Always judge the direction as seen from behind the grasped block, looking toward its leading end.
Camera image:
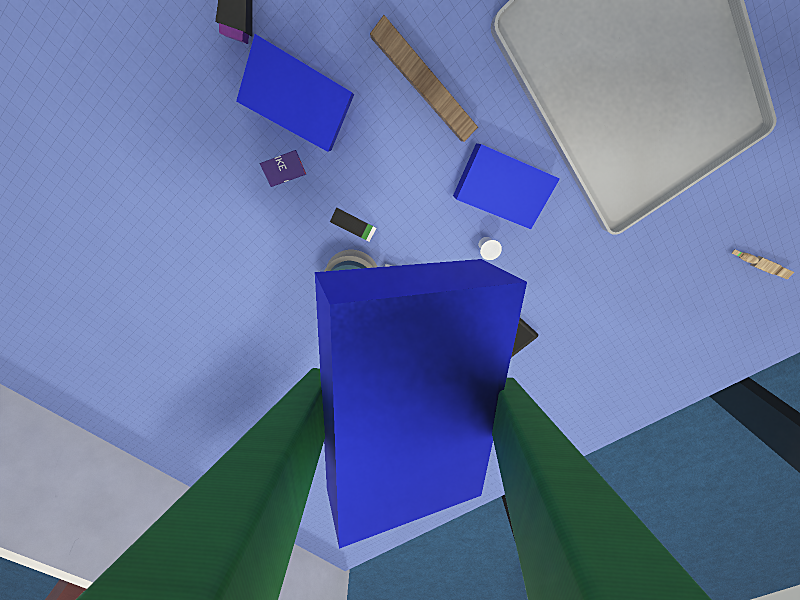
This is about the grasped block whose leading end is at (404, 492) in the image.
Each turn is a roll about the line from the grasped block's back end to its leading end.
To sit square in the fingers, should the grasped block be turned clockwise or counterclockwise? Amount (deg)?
Clockwise, 25°
